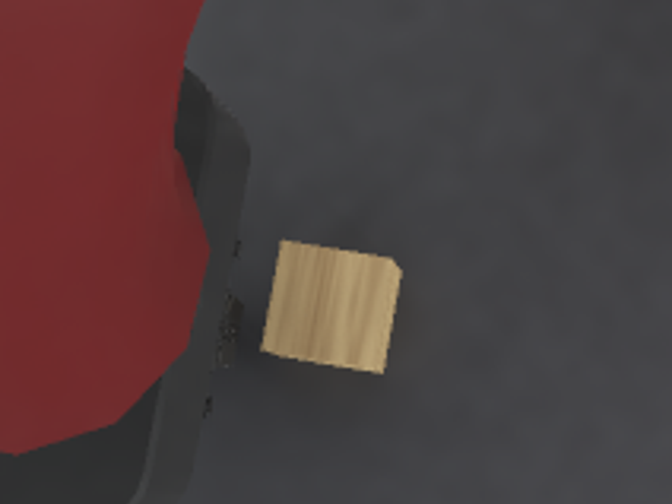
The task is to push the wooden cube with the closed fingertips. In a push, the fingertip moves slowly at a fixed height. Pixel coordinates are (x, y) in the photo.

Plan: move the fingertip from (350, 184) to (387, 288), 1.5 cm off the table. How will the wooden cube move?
It slides, and turns clockwise by about 25° (seen from above).
